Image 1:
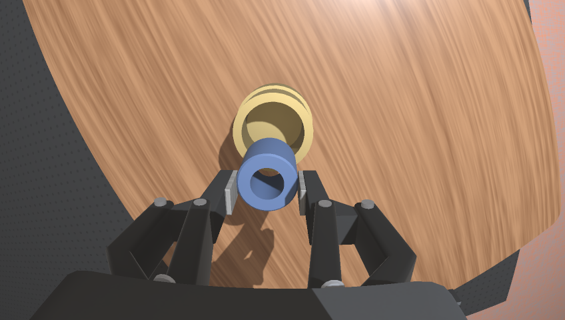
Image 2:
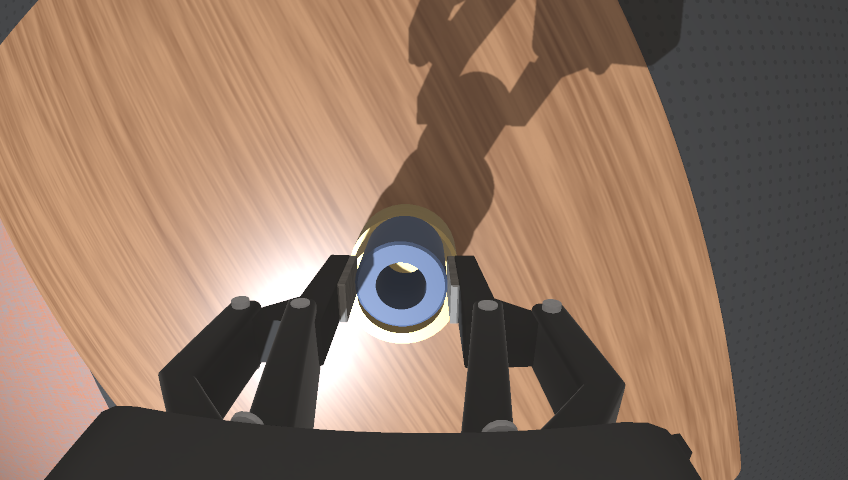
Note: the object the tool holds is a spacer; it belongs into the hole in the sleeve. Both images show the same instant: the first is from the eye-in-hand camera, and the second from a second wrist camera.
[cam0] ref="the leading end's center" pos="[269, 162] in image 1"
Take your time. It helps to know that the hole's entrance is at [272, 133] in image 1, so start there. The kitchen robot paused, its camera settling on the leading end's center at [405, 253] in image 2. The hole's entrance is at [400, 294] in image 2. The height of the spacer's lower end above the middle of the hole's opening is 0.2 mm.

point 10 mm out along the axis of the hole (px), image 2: [399, 306]

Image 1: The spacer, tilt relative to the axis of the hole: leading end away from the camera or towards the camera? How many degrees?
0°
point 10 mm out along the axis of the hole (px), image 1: [272, 137]
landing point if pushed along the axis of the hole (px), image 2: [405, 253]
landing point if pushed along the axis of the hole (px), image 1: [269, 162]
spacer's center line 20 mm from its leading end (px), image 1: [268, 175]
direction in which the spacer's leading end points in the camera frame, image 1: [0.00, -0.29, 0.96]

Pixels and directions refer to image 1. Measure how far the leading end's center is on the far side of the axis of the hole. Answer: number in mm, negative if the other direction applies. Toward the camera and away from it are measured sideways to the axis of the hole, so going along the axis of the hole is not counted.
+16.6
